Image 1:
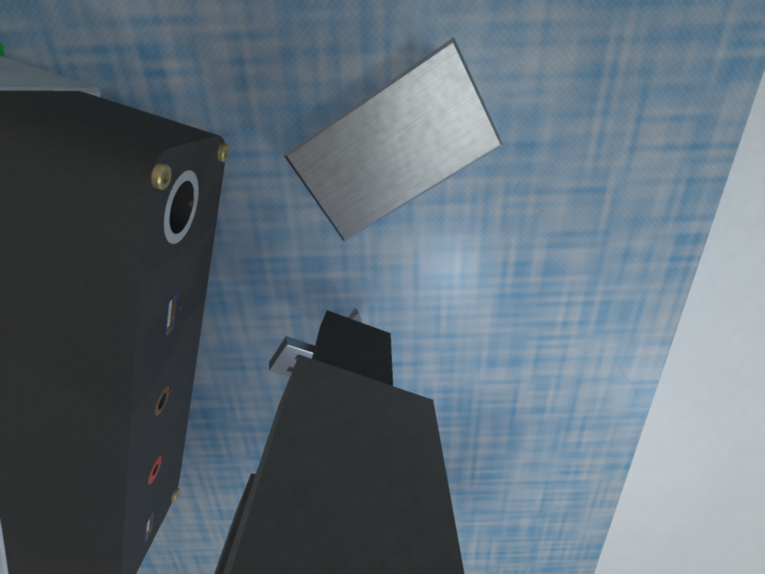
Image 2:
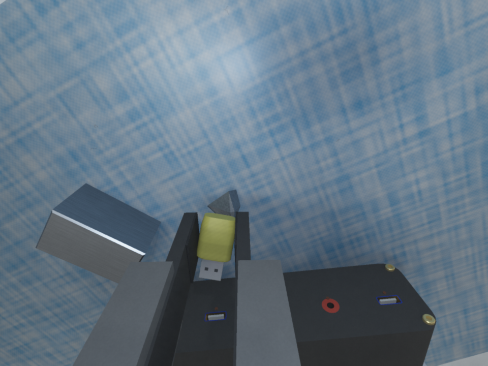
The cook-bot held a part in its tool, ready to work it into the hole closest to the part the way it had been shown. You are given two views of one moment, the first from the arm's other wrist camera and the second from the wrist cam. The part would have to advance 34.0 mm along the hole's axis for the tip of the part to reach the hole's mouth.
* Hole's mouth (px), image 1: (171, 315)
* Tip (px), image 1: (277, 353)
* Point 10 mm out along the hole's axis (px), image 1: (204, 324)
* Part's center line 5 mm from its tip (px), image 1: (291, 358)
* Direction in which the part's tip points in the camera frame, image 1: [-0.79, -0.36, -0.50]
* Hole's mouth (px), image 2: (215, 316)
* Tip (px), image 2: (210, 277)
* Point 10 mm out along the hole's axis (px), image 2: (213, 304)
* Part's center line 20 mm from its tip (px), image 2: (215, 243)
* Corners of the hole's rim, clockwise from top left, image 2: (206, 313), (225, 311), (225, 318), (205, 320)
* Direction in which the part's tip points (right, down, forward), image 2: [-0.17, 0.98, 0.13]
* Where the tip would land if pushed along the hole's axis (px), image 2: (219, 319)
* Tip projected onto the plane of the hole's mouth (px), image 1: (166, 325)
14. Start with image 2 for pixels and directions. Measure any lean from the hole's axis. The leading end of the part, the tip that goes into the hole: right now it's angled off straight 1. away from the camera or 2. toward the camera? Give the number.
2
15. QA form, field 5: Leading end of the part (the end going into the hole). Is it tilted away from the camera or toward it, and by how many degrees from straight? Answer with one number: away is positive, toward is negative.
-13°
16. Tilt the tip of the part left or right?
Right
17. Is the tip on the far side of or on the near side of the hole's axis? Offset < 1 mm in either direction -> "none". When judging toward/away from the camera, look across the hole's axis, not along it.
Near side
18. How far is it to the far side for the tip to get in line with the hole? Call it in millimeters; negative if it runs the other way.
2.8
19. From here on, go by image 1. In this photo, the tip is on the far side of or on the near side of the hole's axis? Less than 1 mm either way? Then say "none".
none
